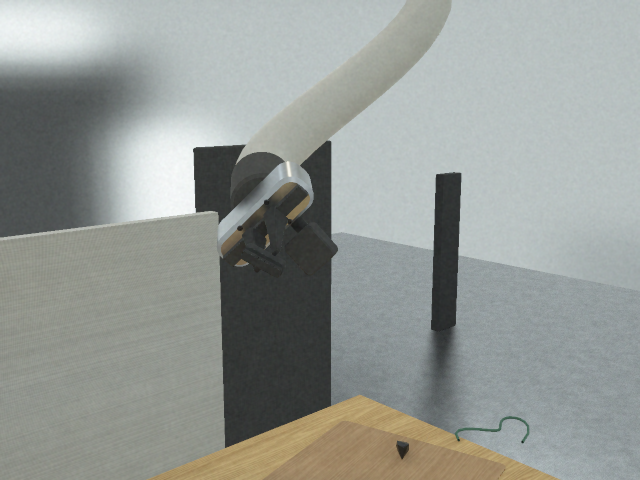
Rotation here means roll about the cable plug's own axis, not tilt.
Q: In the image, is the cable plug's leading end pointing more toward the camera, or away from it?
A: Toward

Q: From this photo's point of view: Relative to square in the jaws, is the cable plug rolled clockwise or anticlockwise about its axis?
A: Anticlockwise

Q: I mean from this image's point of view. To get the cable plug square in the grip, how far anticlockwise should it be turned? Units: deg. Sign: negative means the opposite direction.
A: -18

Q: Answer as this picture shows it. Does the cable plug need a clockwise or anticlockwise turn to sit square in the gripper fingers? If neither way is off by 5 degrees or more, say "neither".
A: Clockwise

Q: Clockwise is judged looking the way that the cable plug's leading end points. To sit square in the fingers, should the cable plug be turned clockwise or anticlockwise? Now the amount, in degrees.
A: Anticlockwise, 18 degrees
